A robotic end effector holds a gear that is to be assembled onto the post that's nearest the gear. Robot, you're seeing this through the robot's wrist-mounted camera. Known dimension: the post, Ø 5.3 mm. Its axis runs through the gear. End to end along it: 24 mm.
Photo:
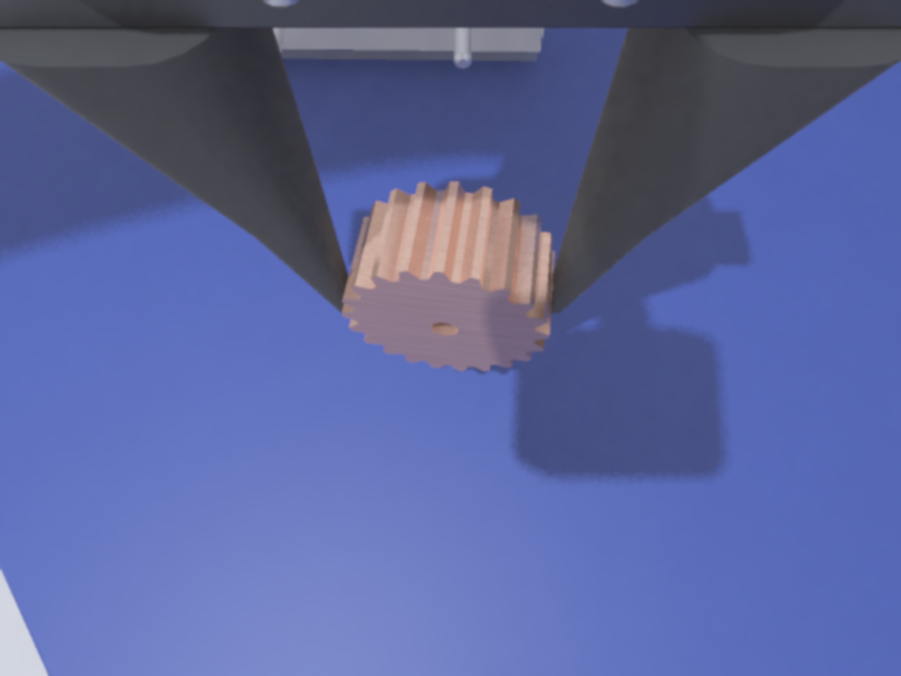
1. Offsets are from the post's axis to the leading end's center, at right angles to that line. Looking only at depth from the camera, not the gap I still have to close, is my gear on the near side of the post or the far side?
It's on the far side.
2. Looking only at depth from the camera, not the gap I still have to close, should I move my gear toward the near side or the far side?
Toward the near side.
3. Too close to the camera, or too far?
Too far.
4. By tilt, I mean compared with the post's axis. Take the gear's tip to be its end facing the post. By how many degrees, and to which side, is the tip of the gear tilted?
8° to the right
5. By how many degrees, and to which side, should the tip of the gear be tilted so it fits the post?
8° to the left
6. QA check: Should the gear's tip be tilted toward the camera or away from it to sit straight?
The tip should be tilted 4° toward the camera.
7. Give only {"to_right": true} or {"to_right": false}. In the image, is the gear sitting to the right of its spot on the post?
{"to_right": false}
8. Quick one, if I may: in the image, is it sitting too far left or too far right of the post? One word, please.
left
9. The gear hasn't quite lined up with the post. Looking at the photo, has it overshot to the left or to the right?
It has overshot to the left.
